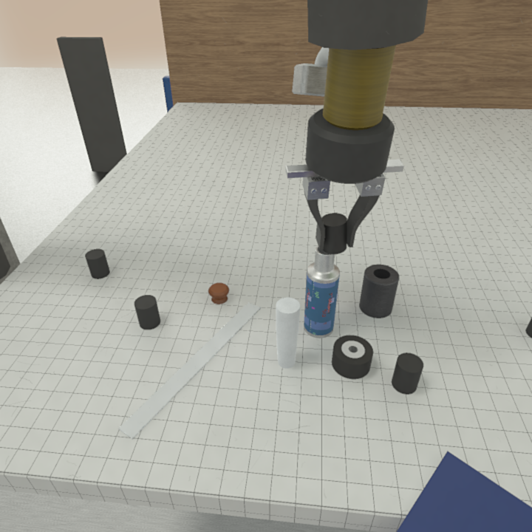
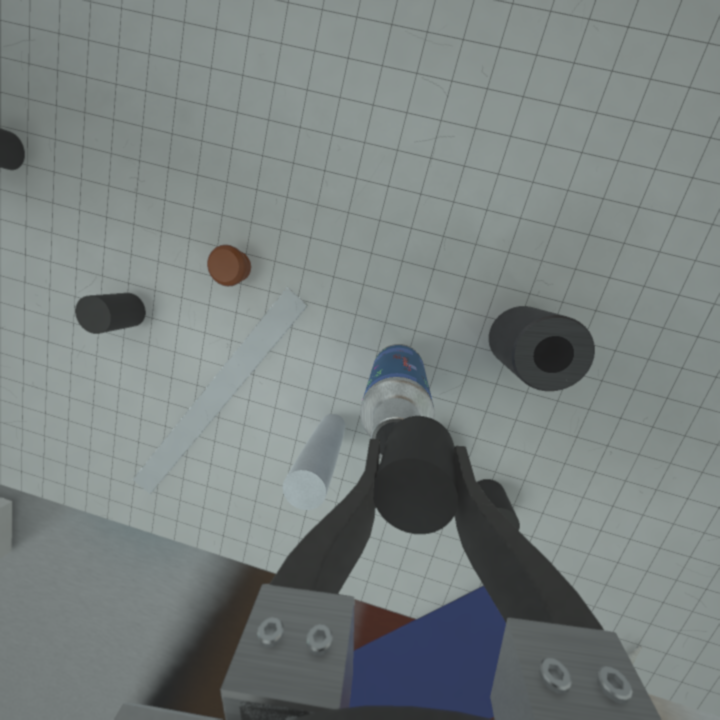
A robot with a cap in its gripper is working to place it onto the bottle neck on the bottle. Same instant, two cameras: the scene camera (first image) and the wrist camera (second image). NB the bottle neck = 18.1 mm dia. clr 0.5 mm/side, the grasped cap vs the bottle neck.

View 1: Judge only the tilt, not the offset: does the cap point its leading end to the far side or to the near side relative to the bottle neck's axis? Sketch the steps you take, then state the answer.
Leading end at (334,247)
20 mm back along its center line: (334,228)
If it were straight, that would be at (336,228)
The difference has a component of 0.3 px to the near side
At about 0.59 px/mm, that's 0.3 / 0.59 = 0.5 mm
Its tail end leans asin(0.5 / 20) = 1° that way, so its leading end points to the far side
Answer: far side

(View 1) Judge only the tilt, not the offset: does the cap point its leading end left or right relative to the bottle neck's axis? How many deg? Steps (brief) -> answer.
Leading end at (334,247)
20 mm back along its center line: (334,228)
If it were straight, that would be at (336,228)
The difference has a component of 2.2 px left
At about 1.15 px/mm, that's 2.2 / 1.15 = 1.9 mm
Its tail end leans asin(1.9 / 20) = 5° that way, so its leading end points right
Answer: right, 5 deg

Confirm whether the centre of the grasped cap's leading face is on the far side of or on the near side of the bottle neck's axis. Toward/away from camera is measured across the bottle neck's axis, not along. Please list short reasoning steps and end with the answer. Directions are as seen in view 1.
View 1: leading end at (334,247), bottle neck at (325,249)
View 2: leading end at (420,446), bottle neck at (396,441)
Let g be the gap along the axis, d the offset away from view 1's camera, and s the offset to the right in view 1
s ≈ 7.9 mm
In view 1 it looks 2.5 mm out along the axis: 0.83 g + 0.56 d - 0.01 s = 2.5
In view 2 it looks 1.0 mm out along the axis: 0.44 g - 0.85 d + 0.27 s = 1.0
Solving: g = 1.6 mm, d = 2.2 mm
Answer: far side

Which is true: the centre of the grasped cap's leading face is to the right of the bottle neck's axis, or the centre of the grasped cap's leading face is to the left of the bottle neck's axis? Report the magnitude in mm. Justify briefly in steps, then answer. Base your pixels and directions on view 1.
Leading end at (334,247), bottle neck at (325,249)
Gap along the axis ≈ 1.6 mm
Pushed straight on, it lands at (334,248)
Its miss has a component of 8.8 px right
Scale that way ≈ 1.11 px/mm
Offset = 8.8 / 1.11 = 7.9 mm
Answer: right, 7.9 mm

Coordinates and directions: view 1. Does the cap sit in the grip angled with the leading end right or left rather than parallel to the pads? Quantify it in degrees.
right, 6 deg
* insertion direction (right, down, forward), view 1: [0.01, 0.81, 0.59]
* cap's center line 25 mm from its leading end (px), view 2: (415,487)
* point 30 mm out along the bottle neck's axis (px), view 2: (394,492)
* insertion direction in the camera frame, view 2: [0.13, -0.22, 0.97]
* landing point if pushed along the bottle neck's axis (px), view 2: (419,443)
